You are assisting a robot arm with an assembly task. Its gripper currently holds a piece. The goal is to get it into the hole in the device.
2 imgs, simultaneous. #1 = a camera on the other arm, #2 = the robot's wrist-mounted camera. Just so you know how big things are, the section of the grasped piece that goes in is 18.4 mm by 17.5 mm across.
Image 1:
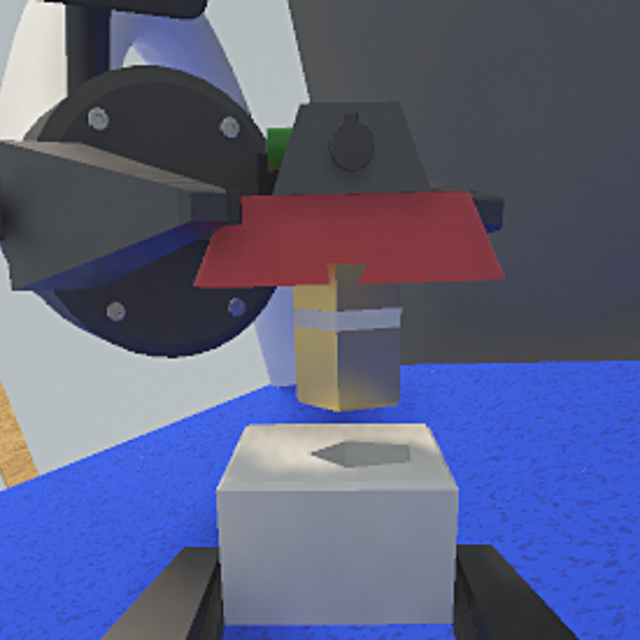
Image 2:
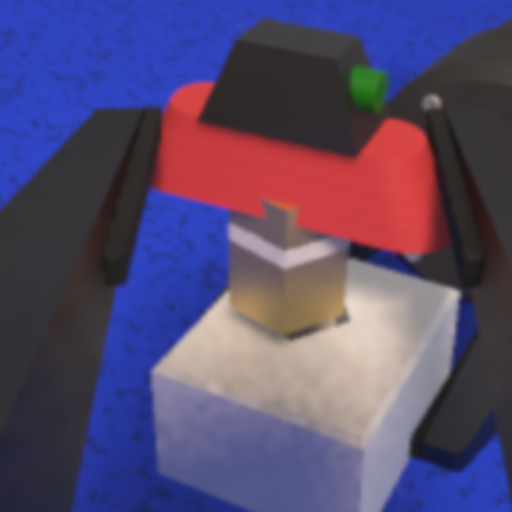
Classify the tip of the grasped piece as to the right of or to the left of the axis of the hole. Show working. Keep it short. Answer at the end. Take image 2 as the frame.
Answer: Tip at (287, 300), hole at (299, 305)
Gap along the axis ≈ 7.4 mm
Pushed straight in, it lands at (287, 336)
Its miss has a component of 11.5 px to the left
Scale that way ≈ 5.89 px/mm
Offset = 11.5 / 5.89 = 2.0 mm
Answer: Left

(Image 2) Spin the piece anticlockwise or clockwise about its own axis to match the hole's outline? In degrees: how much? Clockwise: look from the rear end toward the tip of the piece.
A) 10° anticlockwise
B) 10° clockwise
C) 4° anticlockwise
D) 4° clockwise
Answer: D

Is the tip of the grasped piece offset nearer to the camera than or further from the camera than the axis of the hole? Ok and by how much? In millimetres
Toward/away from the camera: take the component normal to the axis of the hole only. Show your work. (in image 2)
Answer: Image 2: tip at (287, 300), hole at (299, 305)
Image 1: tip at (351, 400), hole at (363, 453)
Let g be the gap along the axis, d the offset away from image 2's camera, and s the offset to the right in image 2
s ≈ -2.0 mm
In image 2 it looks 0.7 mm out along the axis: 0.79 g + 0.61 d = 0.7
In image 1 it looks 9.3 mm out along the axis: 0.97 g - 0.22 d - 0.12 s = 9.3
Solving: g = 7.4 mm, d = -8.5 mm
Answer: 8.5 mm nearer

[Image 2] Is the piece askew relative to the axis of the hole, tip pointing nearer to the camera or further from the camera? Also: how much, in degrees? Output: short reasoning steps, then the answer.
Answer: If it were straight, the piece would be seen about 53° from end-on
It's seen about 53° from end-on
Its rear end leans 53 - 53 = 0°
Answer: 0°

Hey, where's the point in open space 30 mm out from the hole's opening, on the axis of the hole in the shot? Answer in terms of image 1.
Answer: (364, 267)

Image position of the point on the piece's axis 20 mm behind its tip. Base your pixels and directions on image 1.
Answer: (349, 281)

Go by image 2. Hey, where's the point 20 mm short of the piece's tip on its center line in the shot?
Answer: (292, 195)

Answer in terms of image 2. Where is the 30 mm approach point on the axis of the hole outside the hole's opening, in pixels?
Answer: (303, 153)

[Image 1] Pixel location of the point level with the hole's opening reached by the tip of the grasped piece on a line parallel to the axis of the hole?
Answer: (351, 441)
